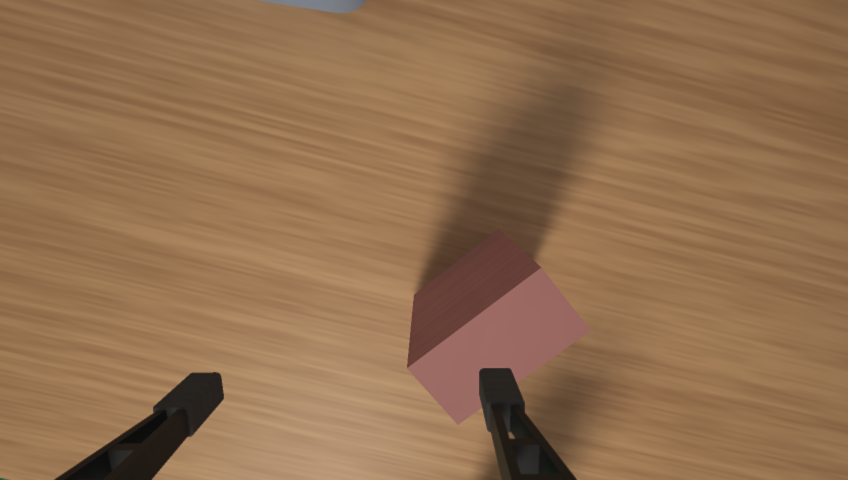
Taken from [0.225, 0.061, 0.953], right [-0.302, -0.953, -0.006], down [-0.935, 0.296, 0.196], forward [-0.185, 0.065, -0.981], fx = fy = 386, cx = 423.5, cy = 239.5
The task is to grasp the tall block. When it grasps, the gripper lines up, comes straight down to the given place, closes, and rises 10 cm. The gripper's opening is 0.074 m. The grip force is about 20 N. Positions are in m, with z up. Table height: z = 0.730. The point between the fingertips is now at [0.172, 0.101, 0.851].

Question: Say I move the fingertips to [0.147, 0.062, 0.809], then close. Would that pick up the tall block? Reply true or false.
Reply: true

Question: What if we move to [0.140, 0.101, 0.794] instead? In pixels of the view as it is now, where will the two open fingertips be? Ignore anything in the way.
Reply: [317, 374] and [481, 371]

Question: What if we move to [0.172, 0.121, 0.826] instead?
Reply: [210, 360] and [415, 356]

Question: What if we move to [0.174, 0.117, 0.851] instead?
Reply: [171, 394] and [424, 390]

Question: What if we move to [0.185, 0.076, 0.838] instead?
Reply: [300, 302] and [537, 298]
